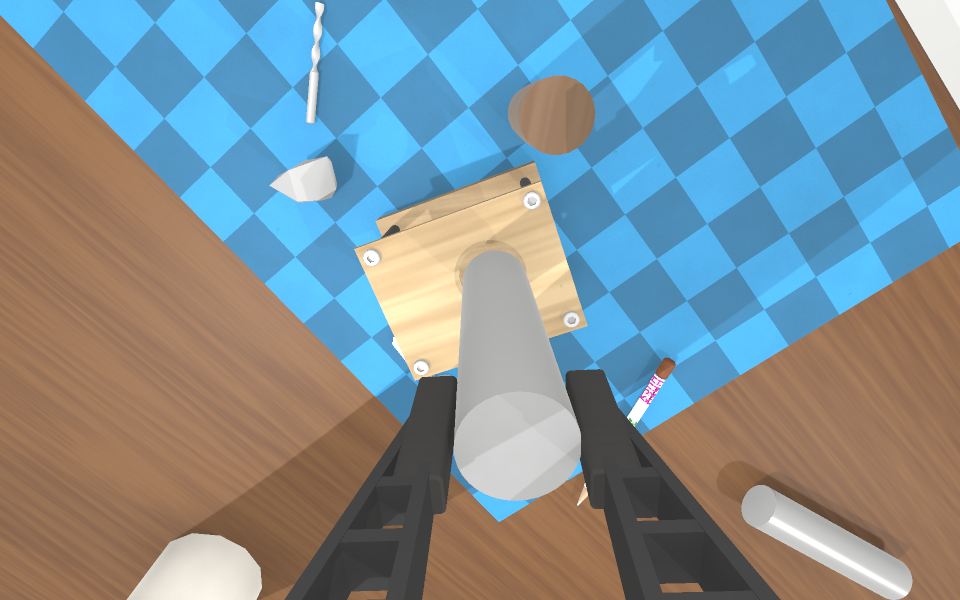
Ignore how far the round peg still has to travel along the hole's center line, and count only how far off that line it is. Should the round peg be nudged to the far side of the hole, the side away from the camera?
Yes

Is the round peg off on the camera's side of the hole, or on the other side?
the camera's side

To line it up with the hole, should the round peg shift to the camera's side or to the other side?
the other side

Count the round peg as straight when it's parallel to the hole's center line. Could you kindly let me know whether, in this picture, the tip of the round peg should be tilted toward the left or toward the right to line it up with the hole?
The tip should be tilted toward the right.

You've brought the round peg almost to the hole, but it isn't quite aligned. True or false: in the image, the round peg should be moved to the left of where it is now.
True

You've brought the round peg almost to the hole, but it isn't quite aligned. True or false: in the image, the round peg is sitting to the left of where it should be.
False
